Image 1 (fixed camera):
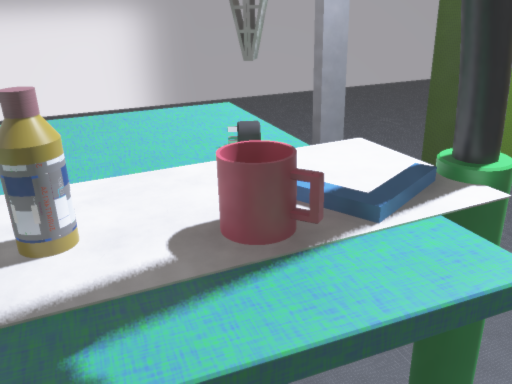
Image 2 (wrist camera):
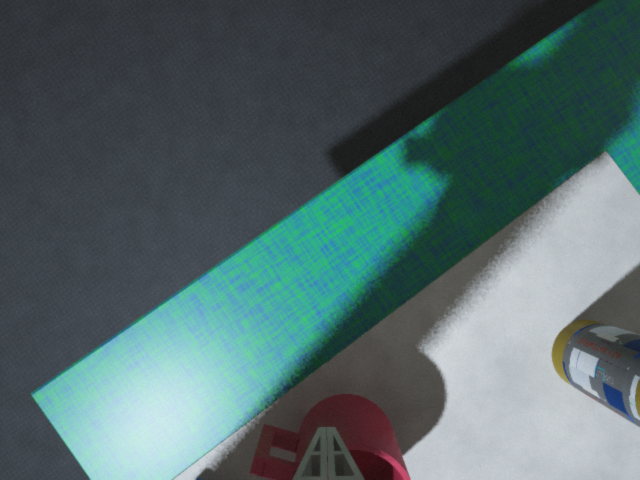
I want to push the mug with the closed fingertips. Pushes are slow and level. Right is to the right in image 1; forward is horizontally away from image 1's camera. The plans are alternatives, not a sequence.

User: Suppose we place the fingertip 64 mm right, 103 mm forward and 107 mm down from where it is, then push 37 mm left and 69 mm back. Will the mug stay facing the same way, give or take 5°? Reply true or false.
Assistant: false

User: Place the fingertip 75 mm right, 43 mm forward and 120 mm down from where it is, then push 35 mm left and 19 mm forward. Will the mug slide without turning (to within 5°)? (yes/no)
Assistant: yes

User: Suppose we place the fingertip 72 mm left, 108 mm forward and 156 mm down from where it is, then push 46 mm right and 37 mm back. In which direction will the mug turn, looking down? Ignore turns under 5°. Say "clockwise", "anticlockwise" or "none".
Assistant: anticlockwise

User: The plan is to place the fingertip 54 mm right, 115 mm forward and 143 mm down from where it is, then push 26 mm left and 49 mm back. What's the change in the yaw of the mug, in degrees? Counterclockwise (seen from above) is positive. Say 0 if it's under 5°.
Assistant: -33

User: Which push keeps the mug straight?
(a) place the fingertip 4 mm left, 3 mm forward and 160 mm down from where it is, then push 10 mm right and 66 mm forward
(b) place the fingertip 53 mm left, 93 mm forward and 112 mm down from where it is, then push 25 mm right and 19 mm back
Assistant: (a)

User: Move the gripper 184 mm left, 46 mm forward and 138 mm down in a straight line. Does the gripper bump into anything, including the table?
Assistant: Yes
